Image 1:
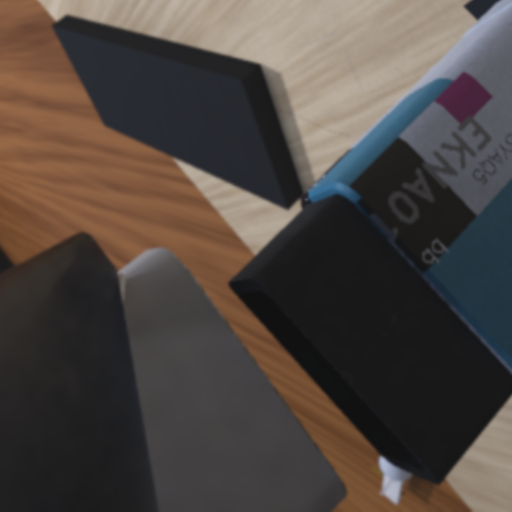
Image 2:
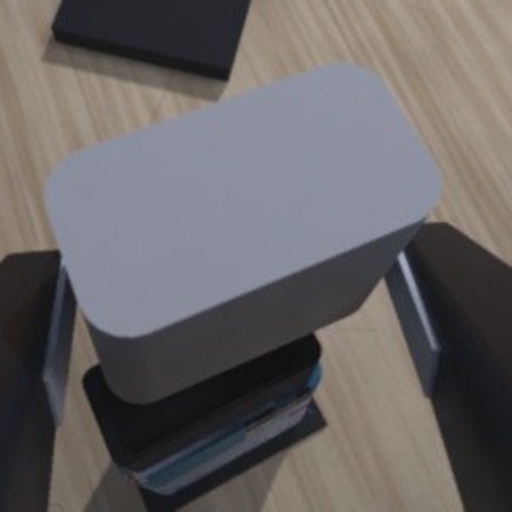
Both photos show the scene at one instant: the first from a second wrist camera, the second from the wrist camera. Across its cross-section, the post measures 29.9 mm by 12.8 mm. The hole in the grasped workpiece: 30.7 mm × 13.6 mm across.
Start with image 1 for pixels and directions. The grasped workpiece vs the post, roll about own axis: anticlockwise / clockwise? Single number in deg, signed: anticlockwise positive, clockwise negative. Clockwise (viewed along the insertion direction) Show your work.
Across its leading end, its midline runs from (155, 247) to (325, 481)
Matched to the post, that would run from (153, 247) to (329, 483)
So it's rolled about 3° clockwise
=> -3
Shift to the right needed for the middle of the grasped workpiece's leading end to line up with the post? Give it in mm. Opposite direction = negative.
+8.1
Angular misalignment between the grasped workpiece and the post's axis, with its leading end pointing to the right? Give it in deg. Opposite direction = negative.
+5
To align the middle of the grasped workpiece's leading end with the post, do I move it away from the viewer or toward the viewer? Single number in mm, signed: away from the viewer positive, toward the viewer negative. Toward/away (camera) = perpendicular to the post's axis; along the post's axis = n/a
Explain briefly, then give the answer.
Leading end at (239, 363), post at (325, 376)
Gap along the axis ≈ 5.5 mm
Pushed straight on, it lands at (269, 332)
Its miss has a component of 7.0 px away from the viewer
Scale that way ≈ 1.8 px/mm
Offset = 7.0 / 1.8 = 3.9 mm
=> -3.9
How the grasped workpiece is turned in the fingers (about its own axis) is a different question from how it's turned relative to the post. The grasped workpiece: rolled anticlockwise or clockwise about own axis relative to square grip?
anticlockwise
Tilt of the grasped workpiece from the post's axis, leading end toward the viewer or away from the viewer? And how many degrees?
1 degree away
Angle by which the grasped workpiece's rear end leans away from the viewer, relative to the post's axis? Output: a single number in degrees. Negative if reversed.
-1
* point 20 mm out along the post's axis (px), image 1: (205, 507)
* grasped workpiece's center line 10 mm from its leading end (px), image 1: (177, 416)
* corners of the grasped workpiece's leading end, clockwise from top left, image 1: (142, 250), (171, 244), (362, 506), (295, 461)
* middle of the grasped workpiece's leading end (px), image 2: (225, 289)
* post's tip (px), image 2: (202, 365)
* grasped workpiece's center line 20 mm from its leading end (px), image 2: (236, 230)
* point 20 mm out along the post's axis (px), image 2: (193, 332)
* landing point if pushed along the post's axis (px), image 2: (226, 300)
